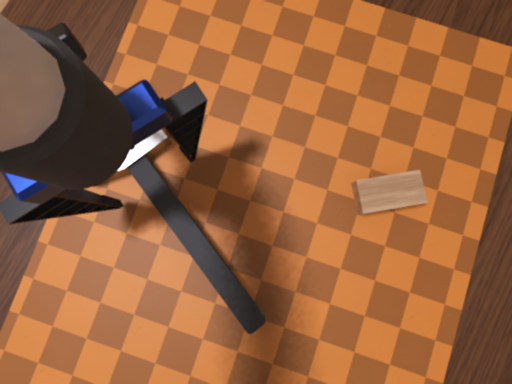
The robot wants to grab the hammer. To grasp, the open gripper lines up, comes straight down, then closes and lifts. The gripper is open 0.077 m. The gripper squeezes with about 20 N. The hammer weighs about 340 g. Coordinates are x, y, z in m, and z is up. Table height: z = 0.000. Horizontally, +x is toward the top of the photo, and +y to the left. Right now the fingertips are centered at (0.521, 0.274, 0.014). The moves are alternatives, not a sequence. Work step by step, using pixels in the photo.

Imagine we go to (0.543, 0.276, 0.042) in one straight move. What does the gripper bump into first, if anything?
Path of the gripper's tip: (155, 181) to (145, 152)
Height above the table: 0.014 m to 0.042 m
Nothing is in the way.
Answer: Nothing

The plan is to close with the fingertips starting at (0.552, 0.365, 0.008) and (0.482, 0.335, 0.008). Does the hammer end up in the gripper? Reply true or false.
Open fingertips: (67, 151) and (93, 221)
Their height above the table: 0.008 m
Way in: clear.
Between the pads: nothing. They close 0.005 m to the side of it.
Answer: false

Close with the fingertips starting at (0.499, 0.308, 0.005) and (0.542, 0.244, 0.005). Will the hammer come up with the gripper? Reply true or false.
Open fingertips: (122, 204) and (188, 162)
Their height above the table: 0.005 m
Way in: clear.
The fingers overlap it by 0.012 m from their tips.
Width at the pads: 0.021 m
Once gripped, the pads press on it about 5° from head-on.
Weight: about 340 g
Center of mass: (141, 163), 0.023 m horizontally from the middle of where it's gripped
The pads can hold that.
Answer: true

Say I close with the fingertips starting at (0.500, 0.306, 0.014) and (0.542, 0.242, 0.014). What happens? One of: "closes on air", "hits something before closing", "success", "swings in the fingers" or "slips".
Open fingertips: (122, 202) and (188, 160)
Their height above the table: 0.014 m
Way in: clear.
The fingers overlap it by 0.004 m from their tips.
Width at the pads: 0.021 m
Once gripped, the pads press on it about 5° from head-on.
Weight: about 340 g
Center of mass: (141, 163), 0.024 m horizontally from the middle of where it's gripped
The pads can hold that.
Answer: success

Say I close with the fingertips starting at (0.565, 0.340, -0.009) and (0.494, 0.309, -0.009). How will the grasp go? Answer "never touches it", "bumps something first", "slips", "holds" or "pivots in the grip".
Open fingertips: (100, 143) and (126, 210)
Their height above the table: -0.009 m
Way in: a finger hits the table at (120, 211).
Answer: bumps something first

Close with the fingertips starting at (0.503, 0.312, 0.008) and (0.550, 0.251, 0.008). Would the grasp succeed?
Open fingertips: (117, 199) and (180, 153)
Their height above the table: 0.008 m
Way in: clear.
The fingers overlap it by 0.009 m from their tips.
Width at the pads: 0.020 m
Once gripped, the pads press on it head-on.
Weight: about 340 g
Center of mass: (141, 163), 0.014 m horizontally from the middle of where it's gripped
The pads can hold that.
Answer: Yes

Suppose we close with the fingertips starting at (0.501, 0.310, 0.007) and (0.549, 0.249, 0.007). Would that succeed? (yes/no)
Open fingertips: (120, 201) and (183, 155)
Their height above the table: 0.007 m
Way in: clear.
The fingers overlap it by 0.011 m from their tips.
Width at the pads: 0.020 m
Once gripped, the pads press on it head-on.
Weight: about 340 g
Center of mass: (141, 163), 0.017 m horizontally from the middle of where it's gripped
The pads can hold that.
Answer: yes
